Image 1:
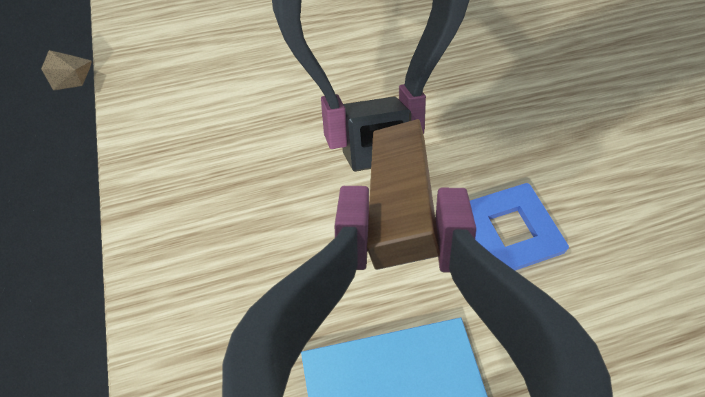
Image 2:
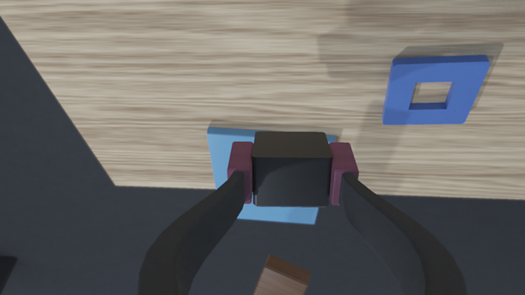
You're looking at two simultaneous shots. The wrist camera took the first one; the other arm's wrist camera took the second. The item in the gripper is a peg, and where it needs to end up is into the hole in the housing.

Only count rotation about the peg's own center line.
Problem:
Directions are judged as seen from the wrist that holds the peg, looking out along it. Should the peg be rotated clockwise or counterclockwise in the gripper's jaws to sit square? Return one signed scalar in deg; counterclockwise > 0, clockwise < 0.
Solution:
-17
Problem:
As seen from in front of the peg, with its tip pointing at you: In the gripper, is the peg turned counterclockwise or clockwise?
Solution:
Clockwise
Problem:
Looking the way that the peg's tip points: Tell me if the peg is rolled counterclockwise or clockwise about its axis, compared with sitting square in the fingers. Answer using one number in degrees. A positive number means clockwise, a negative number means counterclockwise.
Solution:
-17
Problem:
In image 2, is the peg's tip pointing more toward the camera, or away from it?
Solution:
Toward
